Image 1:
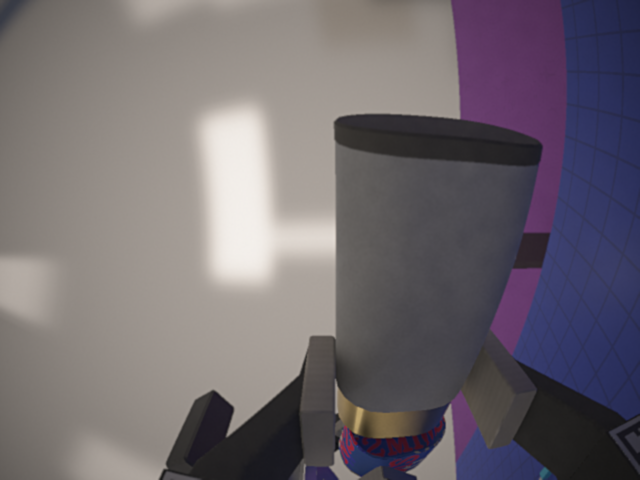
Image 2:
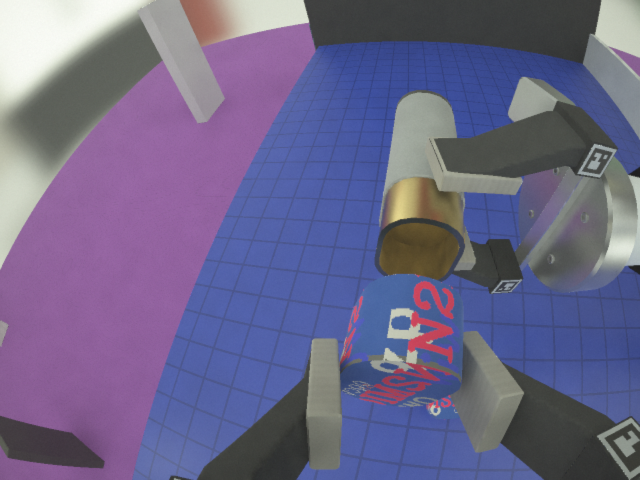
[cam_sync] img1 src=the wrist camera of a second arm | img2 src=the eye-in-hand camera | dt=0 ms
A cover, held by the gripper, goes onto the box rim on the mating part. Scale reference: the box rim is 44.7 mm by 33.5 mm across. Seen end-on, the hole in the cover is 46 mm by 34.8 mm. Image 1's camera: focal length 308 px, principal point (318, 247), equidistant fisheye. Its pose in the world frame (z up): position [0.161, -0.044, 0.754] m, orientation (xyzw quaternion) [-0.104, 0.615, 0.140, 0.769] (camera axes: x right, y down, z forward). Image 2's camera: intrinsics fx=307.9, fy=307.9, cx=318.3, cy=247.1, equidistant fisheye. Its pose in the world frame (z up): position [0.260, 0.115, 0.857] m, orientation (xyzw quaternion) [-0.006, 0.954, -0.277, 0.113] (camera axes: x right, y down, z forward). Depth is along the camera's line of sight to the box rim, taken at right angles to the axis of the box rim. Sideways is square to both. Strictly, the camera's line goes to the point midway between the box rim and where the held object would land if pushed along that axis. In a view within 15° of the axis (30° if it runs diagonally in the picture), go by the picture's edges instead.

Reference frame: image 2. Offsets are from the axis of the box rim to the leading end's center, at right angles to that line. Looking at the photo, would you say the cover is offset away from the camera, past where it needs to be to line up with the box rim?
Yes
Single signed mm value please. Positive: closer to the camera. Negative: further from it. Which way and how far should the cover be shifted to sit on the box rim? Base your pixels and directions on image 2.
6.2
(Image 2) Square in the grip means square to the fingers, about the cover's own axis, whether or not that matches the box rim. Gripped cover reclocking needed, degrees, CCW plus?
+12°
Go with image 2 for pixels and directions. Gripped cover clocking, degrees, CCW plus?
-12°
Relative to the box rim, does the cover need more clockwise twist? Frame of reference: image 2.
No.
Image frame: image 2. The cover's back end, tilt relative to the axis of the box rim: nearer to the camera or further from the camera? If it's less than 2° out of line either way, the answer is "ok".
nearer
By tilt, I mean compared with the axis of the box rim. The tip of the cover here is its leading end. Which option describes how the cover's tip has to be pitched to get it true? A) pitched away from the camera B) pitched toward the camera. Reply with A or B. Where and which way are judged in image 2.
B
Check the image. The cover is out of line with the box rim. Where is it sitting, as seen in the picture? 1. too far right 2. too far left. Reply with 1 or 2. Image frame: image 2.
2
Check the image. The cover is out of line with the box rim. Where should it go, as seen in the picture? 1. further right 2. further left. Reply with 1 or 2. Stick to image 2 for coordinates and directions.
1
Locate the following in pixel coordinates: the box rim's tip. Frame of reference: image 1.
(392, 401)
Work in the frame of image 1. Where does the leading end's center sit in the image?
(398, 421)
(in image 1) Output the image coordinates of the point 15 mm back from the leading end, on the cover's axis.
(390, 434)
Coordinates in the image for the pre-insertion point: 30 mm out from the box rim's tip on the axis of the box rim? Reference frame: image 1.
(382, 432)
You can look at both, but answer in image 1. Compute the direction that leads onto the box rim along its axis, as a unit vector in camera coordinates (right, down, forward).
[-0.03, -0.87, -0.50]
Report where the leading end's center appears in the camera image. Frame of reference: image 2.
(404, 313)
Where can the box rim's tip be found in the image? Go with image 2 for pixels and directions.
(417, 256)
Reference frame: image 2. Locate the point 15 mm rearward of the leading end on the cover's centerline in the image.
(399, 349)
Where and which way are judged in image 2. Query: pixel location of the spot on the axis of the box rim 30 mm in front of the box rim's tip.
(409, 327)
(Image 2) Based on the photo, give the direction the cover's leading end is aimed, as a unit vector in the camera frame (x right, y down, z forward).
[0.26, -0.72, 0.64]
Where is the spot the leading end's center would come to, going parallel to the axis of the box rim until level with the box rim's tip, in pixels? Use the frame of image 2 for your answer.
(410, 265)
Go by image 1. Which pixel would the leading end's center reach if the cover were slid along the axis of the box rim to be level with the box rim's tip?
(407, 396)
